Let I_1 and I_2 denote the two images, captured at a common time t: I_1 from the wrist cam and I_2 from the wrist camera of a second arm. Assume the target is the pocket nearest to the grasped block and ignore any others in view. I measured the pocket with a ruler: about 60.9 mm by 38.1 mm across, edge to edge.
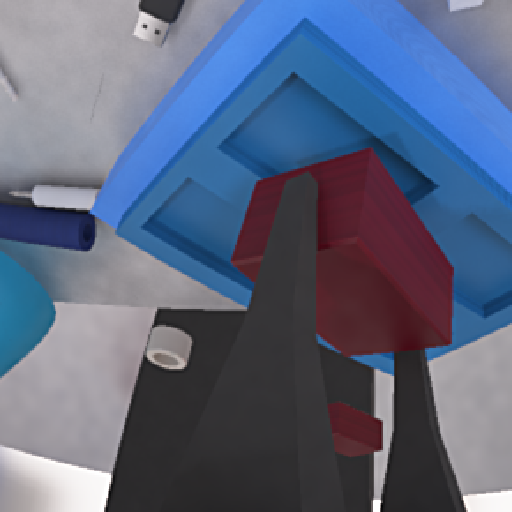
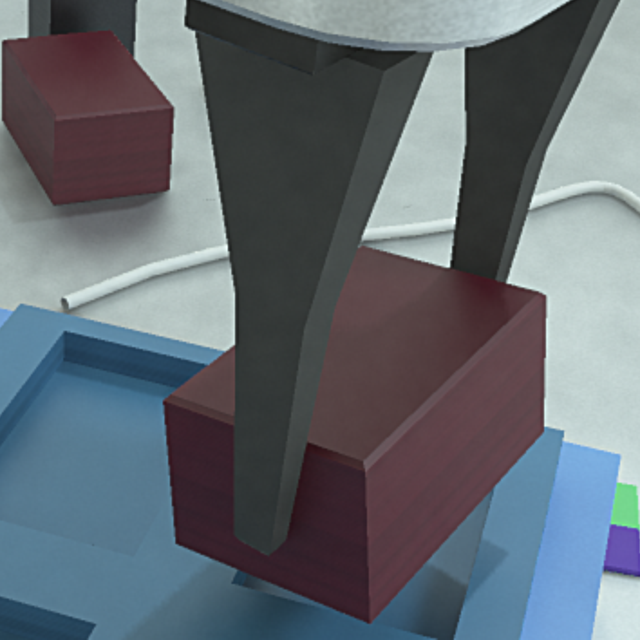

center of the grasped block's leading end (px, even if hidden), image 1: (362, 225)
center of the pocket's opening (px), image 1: (329, 168)
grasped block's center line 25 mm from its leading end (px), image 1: (351, 297)
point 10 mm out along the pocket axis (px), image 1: (327, 190)
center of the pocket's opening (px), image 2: (379, 504)
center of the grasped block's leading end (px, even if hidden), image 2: (367, 490)
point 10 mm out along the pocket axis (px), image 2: (385, 460)
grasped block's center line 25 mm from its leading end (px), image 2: (363, 365)
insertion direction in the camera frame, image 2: [-0.06, 0.89, 0.45]
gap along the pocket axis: 14 mm
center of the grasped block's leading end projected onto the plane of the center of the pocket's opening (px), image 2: (358, 555)
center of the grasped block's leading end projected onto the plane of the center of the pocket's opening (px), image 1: (363, 193)

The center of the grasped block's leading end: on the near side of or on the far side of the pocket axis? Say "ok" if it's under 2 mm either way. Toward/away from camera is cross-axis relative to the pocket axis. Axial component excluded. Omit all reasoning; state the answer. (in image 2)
near side

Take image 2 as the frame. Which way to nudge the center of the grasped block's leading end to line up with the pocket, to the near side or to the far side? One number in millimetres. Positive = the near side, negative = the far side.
-15

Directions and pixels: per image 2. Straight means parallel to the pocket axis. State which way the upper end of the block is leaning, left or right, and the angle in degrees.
Left, 8 degrees

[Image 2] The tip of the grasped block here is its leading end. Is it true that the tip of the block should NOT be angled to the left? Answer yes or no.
no

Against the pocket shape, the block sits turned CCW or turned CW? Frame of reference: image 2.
CW

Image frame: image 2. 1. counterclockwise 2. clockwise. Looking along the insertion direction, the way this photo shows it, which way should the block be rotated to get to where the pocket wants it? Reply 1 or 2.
1

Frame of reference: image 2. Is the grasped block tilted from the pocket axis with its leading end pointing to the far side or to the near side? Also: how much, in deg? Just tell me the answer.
near side, 1 degree

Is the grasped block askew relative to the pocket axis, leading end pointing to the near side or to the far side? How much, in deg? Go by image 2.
near side, 1 degree

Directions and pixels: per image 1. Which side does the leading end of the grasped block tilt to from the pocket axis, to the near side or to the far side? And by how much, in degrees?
near side, 6 degrees
